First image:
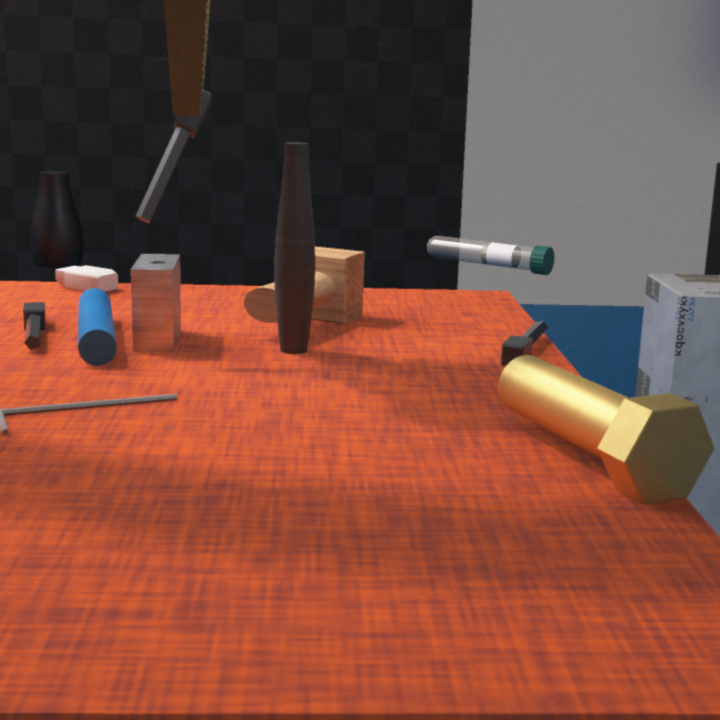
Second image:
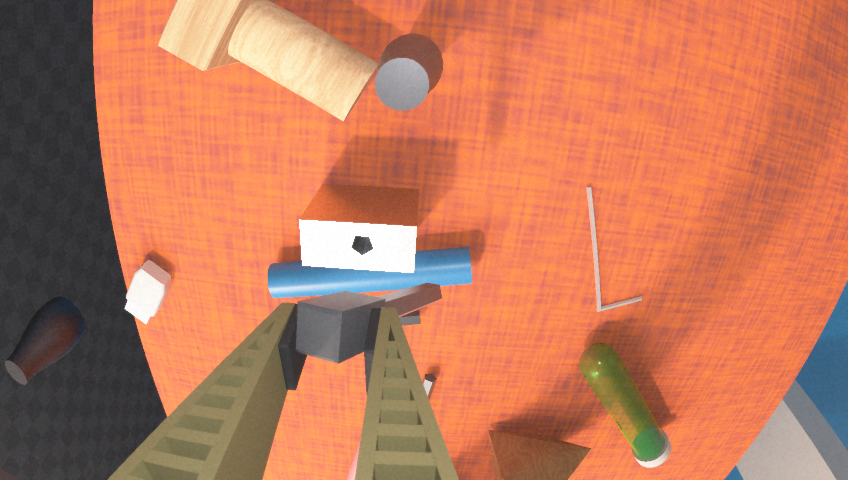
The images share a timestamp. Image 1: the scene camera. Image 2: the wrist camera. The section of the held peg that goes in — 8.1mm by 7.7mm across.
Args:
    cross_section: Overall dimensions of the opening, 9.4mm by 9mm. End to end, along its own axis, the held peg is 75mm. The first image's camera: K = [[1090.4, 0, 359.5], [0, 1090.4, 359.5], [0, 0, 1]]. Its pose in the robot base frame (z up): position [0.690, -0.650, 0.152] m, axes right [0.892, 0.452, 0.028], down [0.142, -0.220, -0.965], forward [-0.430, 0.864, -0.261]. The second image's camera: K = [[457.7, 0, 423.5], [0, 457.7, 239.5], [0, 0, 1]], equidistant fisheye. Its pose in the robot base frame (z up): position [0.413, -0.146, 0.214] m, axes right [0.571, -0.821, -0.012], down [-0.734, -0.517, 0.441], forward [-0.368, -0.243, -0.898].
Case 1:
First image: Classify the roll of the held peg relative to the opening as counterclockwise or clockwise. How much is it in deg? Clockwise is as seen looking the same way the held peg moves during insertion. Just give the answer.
counterclockwise, 2°
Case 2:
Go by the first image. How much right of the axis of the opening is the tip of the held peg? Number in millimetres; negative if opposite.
-7.0
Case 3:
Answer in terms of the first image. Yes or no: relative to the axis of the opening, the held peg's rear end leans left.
no
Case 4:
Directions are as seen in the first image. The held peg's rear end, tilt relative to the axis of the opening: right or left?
right
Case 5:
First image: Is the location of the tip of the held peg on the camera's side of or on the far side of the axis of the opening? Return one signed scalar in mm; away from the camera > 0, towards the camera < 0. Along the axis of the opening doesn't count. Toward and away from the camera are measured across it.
-28.8
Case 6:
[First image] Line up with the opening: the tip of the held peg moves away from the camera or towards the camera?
away
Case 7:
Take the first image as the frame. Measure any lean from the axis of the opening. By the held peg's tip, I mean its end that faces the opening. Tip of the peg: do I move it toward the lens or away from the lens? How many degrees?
Away from the lens, 21°
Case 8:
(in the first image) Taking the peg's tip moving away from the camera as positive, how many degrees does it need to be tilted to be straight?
21°
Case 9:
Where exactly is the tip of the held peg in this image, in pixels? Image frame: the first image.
[143, 219]
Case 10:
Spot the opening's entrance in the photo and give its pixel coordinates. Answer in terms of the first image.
[157, 262]
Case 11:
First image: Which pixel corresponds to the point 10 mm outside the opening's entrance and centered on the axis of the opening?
[157, 244]
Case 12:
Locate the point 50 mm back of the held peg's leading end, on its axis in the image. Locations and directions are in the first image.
[182, 134]
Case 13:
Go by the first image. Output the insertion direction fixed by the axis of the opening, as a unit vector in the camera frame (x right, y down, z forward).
[-0.03, 0.96, 0.26]
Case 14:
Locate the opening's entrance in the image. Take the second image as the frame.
[362, 244]
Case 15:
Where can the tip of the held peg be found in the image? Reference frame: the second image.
[432, 292]
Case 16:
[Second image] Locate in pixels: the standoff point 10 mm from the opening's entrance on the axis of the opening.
[358, 256]
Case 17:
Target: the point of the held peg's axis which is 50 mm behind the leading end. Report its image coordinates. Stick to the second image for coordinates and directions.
[368, 315]
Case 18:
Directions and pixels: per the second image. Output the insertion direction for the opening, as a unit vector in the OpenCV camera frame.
[0.01, -0.44, 0.90]
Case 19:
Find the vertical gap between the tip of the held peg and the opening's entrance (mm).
27.5 mm
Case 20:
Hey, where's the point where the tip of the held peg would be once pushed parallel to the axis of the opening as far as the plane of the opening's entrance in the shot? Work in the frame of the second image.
[432, 257]
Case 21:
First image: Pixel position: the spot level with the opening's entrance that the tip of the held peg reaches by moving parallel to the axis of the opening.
[144, 272]
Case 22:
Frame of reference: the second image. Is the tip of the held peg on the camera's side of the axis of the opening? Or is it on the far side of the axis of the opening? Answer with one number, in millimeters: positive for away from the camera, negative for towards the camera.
+1.3
